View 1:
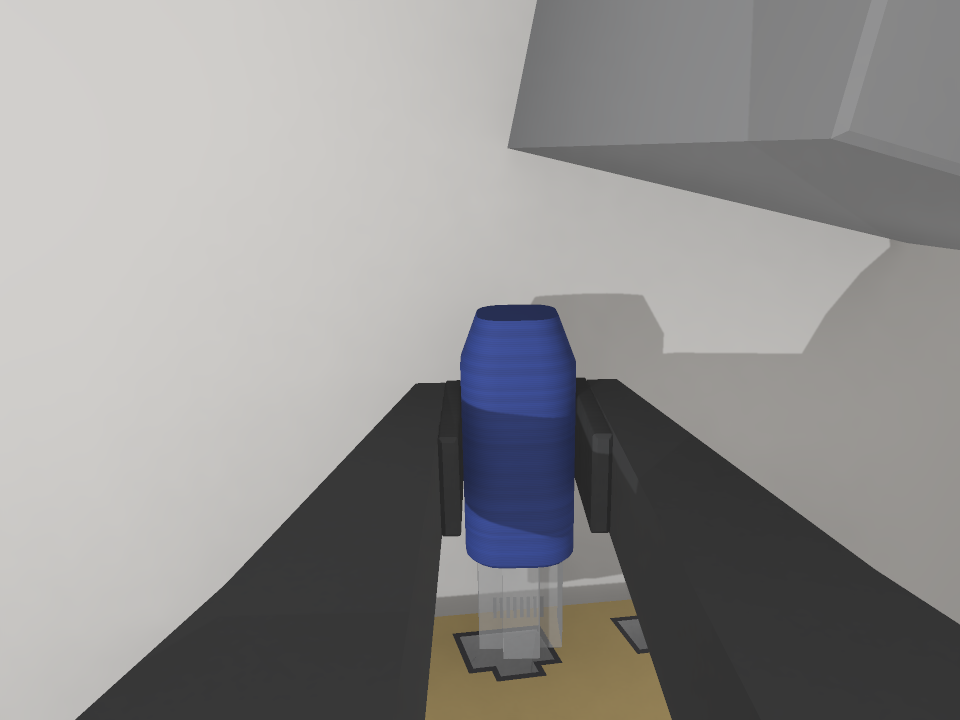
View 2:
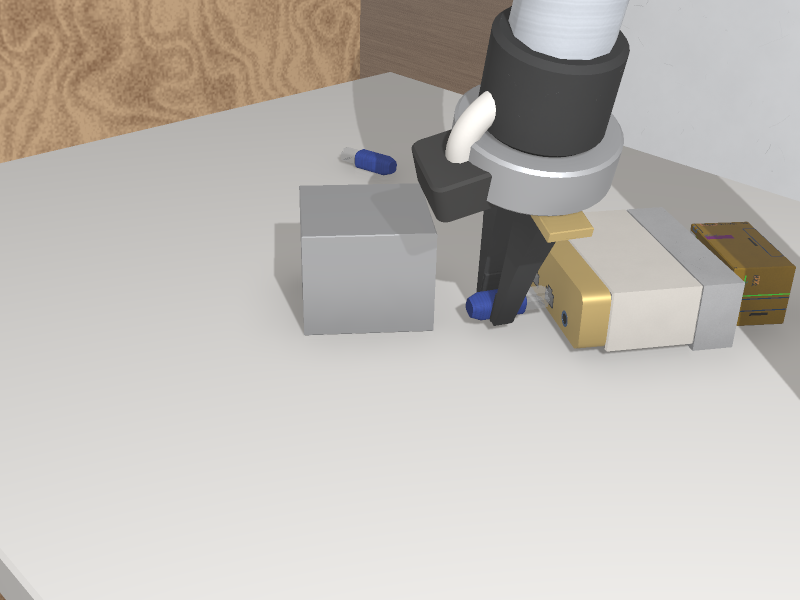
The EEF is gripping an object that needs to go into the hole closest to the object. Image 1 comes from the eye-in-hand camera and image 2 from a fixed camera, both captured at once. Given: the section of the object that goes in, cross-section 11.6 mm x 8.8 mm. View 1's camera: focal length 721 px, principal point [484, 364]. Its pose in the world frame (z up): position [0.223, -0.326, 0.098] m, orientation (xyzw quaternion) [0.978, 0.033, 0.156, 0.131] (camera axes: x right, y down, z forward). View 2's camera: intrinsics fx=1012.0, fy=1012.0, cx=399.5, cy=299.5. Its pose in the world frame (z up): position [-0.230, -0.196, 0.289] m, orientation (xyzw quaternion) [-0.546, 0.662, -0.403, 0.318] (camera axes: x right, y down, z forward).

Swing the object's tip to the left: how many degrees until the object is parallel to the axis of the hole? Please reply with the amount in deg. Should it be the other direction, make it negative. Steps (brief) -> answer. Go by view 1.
Tip at [519, 634]
30 mm back along its center line: [517, 442]
If it were straight, that would be at [545, 440]
The difference has a component of 27.0 px to the left
At about 7.48 px/mm, that's 27.0 / 7.48 = 3.6 mm
Its back end leans asin(3.6 / 30) = 7° that way, so its tip points to the right
So: +7
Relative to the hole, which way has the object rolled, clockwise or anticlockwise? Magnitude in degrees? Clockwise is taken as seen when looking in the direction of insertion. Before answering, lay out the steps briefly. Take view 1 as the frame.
Across its tip, its midline runs from [479, 635] to [559, 633]
Matched to the hole, that would run from [481, 642] to [556, 626]
So it's rolled about 17° clockwise
So: Clockwise, 17 deg
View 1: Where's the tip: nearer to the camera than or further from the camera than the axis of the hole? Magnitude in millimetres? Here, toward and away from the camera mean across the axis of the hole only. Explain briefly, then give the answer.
View 1: tip at [519, 634], hole at [506, 648]
View 2: tip at [544, 296], hole at [549, 297]
Let g be the gap along the axis, d the offset away from view 1's camera, and s the offset to the right in view 1
s ≈ 1.6 mm
In view 1 it looks 2.1 mm out along the axis: 0.82 g + 0.58 d - 0.01 s = 2.1
In view 2 it looks -0.9 mm across the axis (down is positive): 0.6 d - 0.8 s = -0.9
Solving: g = 2.1 mm, d = 0.6 mm
So: Further, 0.6 mm
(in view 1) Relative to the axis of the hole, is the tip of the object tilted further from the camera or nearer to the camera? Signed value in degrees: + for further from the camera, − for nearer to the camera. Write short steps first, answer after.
If it were straight, the object would be seen about 56° from end-on
It's seen about 53° from end-on
Its back end leans 56 - 53 = 3° nearer to the camera, so its tip points further from the camera
So: +3
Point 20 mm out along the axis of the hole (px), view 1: [522, 522]
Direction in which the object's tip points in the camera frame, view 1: [0.02, 0.96, 0.28]
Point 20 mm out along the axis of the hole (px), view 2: [516, 299]
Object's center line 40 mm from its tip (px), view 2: [481, 305]
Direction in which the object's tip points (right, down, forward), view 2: [0.94, -0.14, 0.29]
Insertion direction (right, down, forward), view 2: [0.98, -0.08, 0.19]
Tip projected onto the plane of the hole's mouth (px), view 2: [548, 295]
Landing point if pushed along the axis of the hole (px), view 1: [517, 646]
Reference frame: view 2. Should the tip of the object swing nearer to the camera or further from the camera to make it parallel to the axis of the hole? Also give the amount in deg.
Nearer, 6 deg
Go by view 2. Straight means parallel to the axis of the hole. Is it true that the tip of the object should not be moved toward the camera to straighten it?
No
